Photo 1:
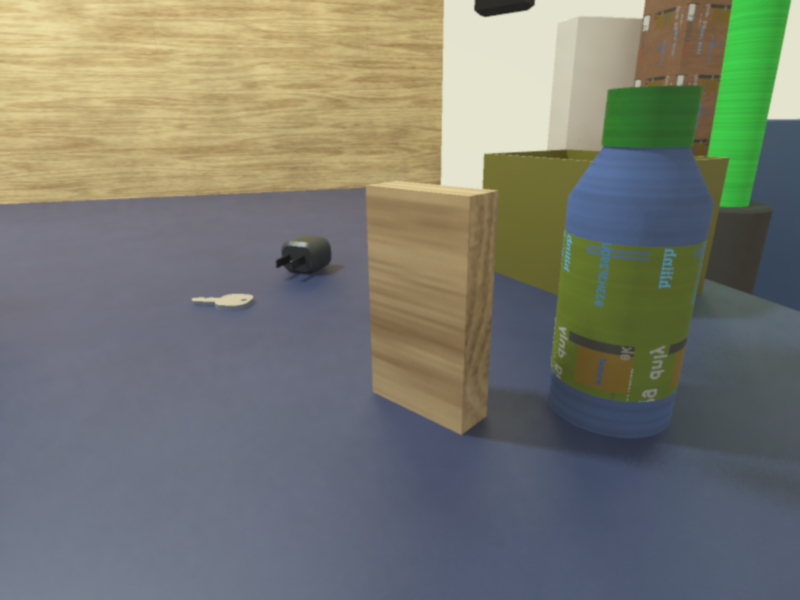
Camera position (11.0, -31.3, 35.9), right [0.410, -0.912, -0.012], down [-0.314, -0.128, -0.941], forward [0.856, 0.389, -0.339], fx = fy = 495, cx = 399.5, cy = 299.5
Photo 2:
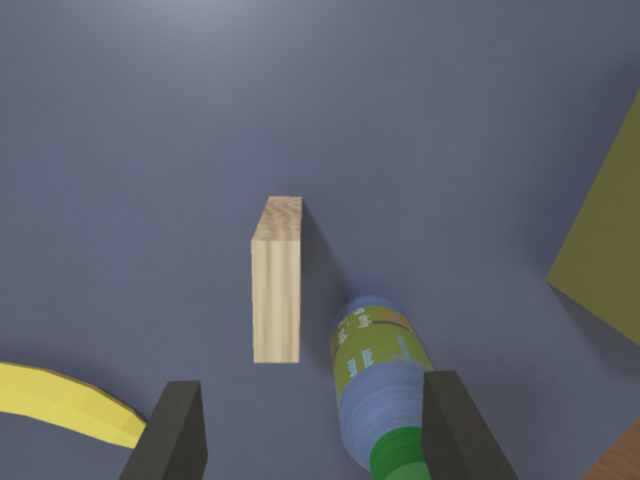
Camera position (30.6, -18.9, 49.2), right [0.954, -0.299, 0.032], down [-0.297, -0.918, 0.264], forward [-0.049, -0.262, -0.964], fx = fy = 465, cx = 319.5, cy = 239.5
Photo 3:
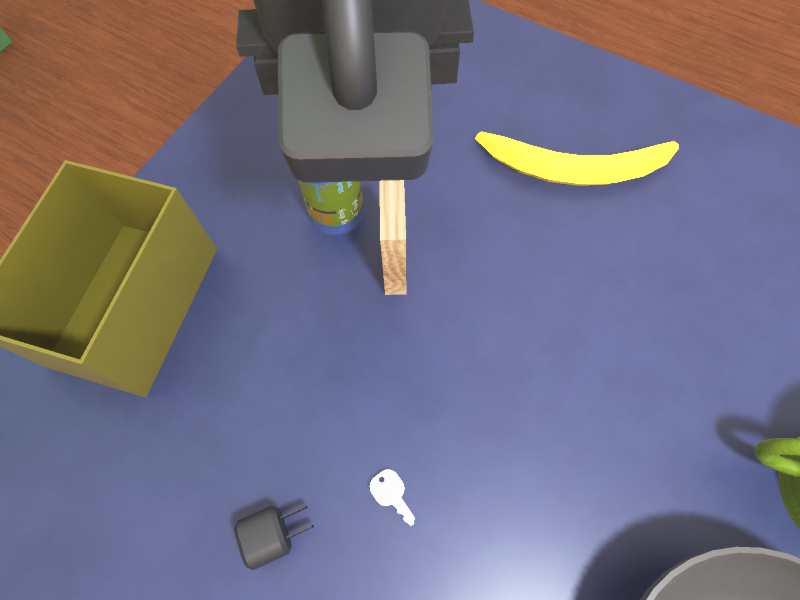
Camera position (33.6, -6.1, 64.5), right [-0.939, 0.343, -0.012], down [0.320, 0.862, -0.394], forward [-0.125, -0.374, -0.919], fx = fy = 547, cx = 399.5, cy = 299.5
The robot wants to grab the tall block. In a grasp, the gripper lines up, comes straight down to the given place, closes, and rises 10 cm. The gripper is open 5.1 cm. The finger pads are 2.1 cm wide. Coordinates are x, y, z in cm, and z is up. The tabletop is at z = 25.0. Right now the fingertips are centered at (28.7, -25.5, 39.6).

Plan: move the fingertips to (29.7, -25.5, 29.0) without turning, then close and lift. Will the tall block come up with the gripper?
No.
